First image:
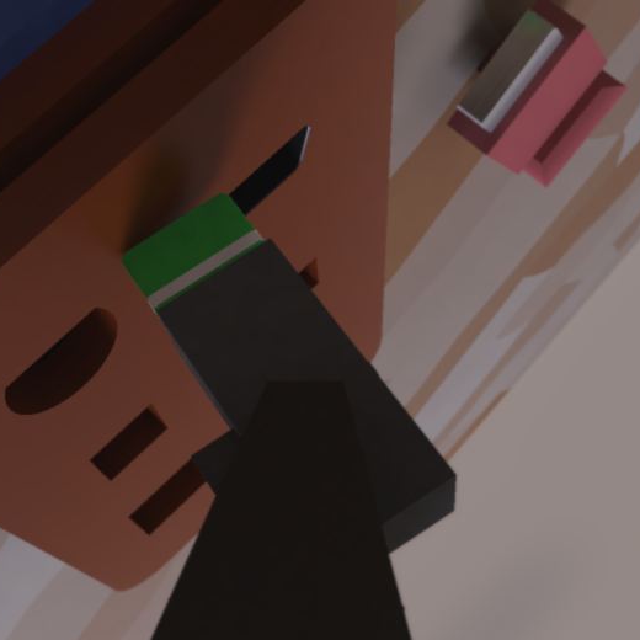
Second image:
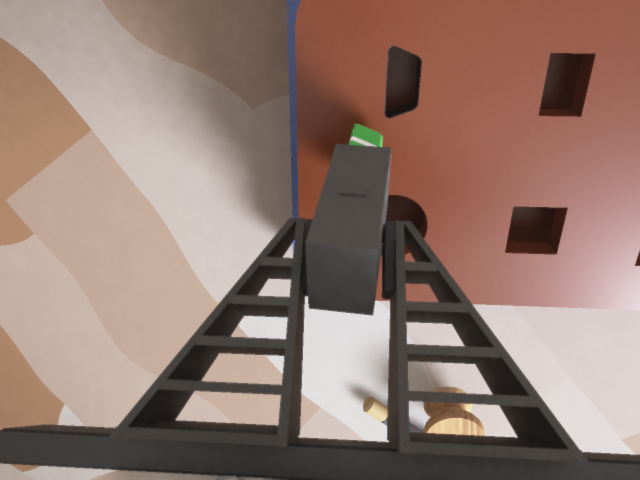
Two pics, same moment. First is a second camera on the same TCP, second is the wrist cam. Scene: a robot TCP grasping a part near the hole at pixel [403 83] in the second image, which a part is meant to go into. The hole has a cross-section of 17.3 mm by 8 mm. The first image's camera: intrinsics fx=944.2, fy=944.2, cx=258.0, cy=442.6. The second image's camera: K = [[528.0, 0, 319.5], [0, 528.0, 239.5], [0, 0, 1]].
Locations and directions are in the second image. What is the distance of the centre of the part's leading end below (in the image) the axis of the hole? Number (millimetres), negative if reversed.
17.3
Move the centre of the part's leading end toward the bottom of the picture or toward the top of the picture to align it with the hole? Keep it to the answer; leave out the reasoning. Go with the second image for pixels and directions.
up
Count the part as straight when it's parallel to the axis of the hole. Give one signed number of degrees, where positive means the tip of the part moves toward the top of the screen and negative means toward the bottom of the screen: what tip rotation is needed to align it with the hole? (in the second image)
-11
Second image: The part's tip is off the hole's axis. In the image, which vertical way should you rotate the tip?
Down
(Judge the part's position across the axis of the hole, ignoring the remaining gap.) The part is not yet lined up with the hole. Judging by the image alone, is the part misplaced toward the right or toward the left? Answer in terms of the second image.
Toward the left
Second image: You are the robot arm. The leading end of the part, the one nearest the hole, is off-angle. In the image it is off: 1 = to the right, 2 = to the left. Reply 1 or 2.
1
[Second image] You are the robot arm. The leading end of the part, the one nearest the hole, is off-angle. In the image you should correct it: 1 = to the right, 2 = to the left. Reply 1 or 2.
2
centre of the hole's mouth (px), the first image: (267, 178)
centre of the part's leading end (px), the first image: (178, 238)
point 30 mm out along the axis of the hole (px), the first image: (419, 309)
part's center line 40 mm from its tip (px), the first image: (345, 466)
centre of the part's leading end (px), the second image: (367, 152)
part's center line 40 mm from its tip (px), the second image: (347, 248)
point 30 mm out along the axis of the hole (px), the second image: (414, 113)
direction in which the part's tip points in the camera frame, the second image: [0.17, -0.61, 0.77]
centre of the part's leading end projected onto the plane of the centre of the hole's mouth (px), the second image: (367, 150)
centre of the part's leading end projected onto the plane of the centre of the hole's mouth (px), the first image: (168, 229)
